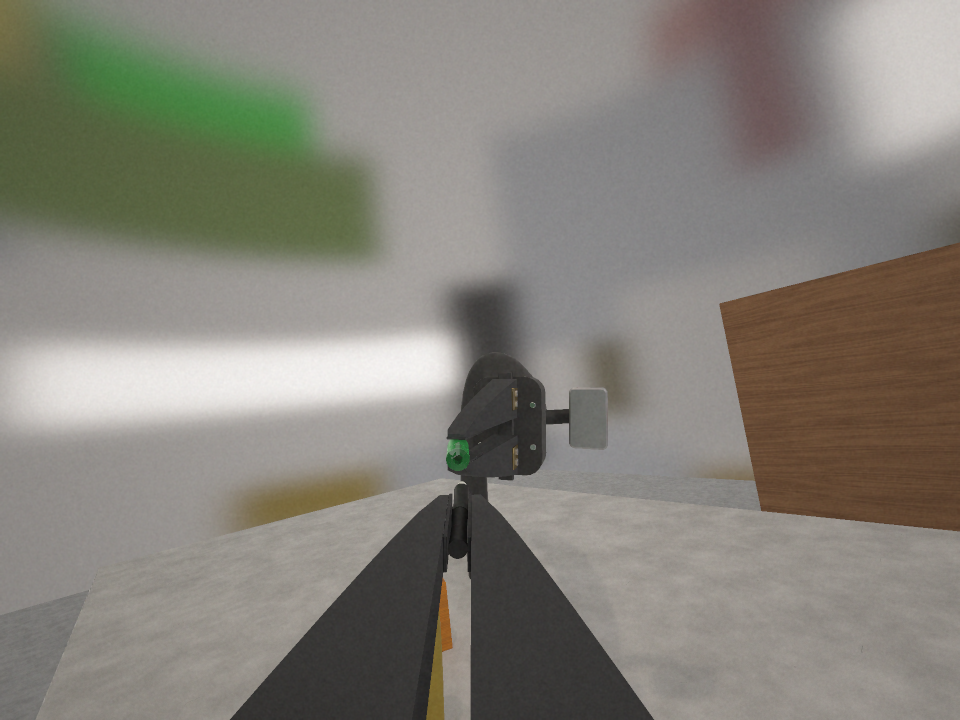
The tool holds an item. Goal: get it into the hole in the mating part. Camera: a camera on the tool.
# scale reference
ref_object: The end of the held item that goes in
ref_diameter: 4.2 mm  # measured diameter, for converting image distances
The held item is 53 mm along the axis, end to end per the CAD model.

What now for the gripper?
Move the item 2 mm left and 7 mm toward the camera. Then guide it straight in.
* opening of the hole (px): (457, 459)
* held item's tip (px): (462, 485)
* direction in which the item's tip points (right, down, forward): [-0.02, -0.05, 1.00]
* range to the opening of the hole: 19.6 cm
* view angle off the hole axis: 17°
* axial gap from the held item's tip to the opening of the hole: 16 mm
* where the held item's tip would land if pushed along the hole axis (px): (461, 473)
